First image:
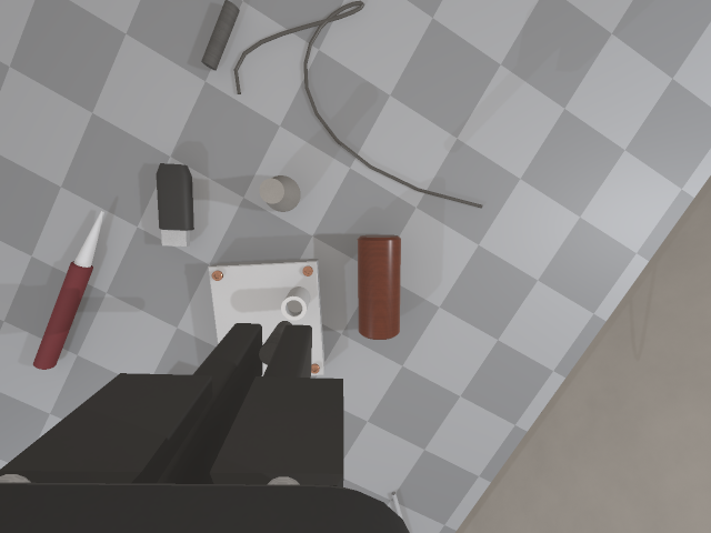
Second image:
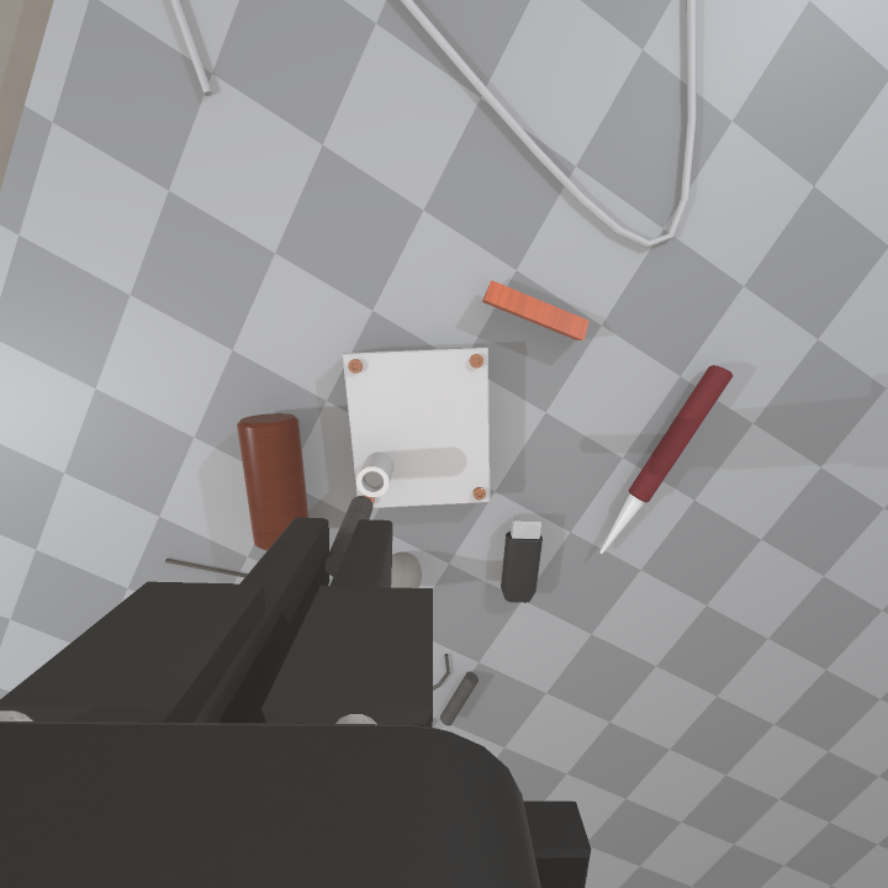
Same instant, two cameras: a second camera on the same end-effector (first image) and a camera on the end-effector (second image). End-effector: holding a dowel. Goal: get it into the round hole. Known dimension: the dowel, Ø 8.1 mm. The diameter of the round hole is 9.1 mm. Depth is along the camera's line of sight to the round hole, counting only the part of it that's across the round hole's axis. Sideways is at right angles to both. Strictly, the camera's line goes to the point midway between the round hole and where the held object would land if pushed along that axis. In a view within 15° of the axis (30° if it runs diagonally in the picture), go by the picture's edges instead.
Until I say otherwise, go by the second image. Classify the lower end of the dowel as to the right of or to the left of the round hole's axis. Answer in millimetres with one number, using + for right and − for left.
-0.5

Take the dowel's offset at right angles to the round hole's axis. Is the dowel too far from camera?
No

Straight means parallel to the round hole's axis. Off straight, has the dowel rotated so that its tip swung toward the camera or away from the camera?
Toward the camera

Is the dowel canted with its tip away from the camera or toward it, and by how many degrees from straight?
Tip toward the camera, 6°
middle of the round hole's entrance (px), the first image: [293, 308]
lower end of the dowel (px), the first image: [284, 329]
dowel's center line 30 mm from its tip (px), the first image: [272, 350]
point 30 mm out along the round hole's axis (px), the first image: [284, 328]
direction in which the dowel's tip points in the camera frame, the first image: [-0.07, -0.07, 1.00]
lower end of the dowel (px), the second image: [361, 505]
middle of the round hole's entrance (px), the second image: [372, 482]
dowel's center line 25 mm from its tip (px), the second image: [346, 547]
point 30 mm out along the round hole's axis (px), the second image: [360, 511]
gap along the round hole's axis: 27.8 mm
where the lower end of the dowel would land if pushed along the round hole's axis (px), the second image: [372, 479]
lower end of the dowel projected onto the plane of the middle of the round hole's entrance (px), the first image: [293, 310]

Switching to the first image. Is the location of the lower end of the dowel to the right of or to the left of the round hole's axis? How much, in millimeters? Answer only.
right, 0.6 mm
